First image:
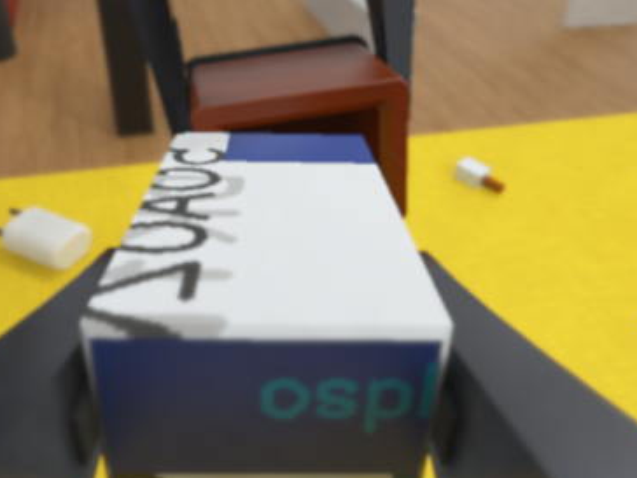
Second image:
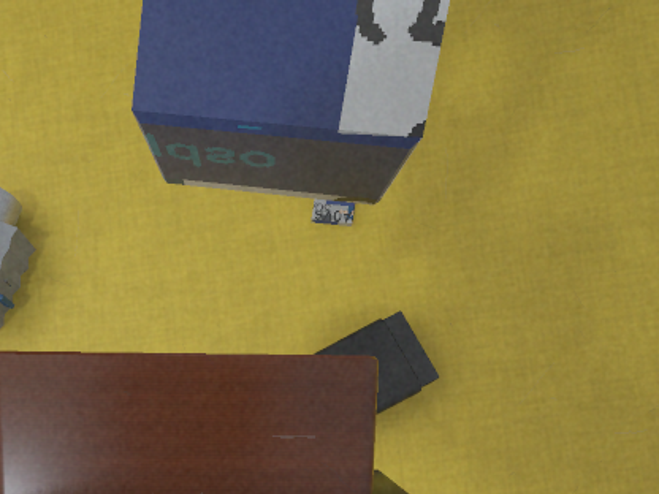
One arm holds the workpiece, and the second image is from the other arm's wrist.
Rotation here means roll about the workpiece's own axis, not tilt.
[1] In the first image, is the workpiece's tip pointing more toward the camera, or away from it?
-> away
